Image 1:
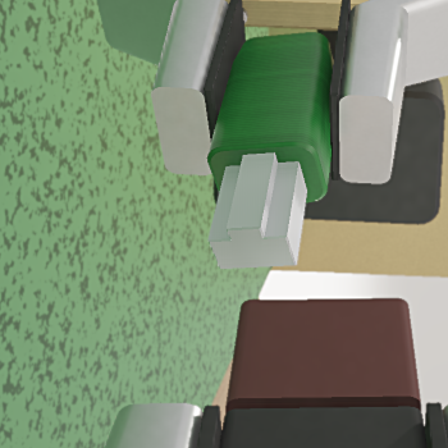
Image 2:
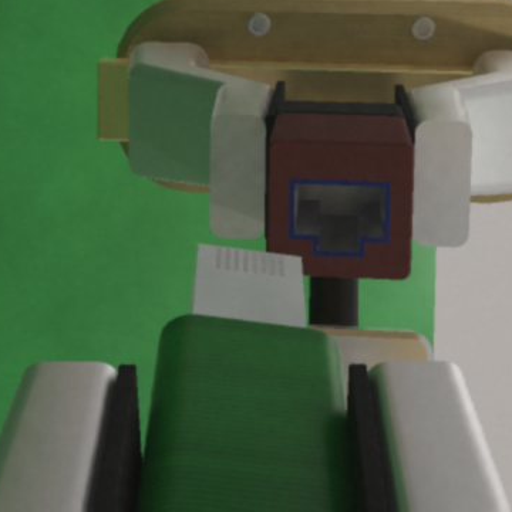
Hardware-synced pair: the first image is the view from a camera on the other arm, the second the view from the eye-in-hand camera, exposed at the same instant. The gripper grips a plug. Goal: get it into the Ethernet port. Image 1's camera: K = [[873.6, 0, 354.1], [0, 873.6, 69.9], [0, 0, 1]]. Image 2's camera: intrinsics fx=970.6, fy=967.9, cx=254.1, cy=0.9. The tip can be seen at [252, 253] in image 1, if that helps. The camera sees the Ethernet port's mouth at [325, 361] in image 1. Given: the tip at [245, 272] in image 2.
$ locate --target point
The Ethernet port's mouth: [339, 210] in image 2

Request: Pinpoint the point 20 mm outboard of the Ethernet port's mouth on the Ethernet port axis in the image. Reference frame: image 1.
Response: [326, 262]
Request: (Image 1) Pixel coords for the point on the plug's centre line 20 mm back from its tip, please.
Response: [271, 154]
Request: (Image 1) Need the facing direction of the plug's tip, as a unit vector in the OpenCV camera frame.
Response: [-0.06, 0.64, -0.77]
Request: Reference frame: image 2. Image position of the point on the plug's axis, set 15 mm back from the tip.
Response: [244, 370]
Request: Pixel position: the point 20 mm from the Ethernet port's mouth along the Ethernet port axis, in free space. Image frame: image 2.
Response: [339, 267]
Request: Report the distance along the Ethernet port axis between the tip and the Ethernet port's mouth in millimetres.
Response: 22 mm
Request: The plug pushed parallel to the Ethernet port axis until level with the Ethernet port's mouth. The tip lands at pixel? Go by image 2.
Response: [260, 208]
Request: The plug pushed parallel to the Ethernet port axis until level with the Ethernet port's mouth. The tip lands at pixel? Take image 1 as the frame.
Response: [237, 361]
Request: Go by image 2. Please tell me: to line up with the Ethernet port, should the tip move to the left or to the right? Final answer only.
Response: Right
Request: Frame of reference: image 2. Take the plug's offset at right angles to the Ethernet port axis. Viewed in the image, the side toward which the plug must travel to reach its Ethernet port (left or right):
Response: Right
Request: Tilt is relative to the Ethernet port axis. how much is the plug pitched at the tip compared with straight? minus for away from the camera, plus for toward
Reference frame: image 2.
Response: +16°
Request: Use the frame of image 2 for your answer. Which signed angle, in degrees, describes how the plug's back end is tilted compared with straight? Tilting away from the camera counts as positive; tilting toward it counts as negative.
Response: +16°
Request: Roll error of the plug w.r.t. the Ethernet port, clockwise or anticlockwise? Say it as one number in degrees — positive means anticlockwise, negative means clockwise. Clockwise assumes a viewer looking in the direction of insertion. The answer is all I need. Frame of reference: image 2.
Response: -9
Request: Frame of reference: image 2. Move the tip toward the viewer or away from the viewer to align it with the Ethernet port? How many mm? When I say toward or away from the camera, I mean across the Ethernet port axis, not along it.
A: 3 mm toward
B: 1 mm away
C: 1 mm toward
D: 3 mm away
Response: C
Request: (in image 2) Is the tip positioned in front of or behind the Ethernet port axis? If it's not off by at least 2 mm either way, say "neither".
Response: neither
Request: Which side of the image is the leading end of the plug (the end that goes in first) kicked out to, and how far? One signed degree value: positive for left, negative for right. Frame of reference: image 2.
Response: 6°
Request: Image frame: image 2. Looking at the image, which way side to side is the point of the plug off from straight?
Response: Left
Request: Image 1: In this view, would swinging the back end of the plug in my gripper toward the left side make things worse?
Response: No
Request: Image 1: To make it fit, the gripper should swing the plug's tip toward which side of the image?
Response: Right
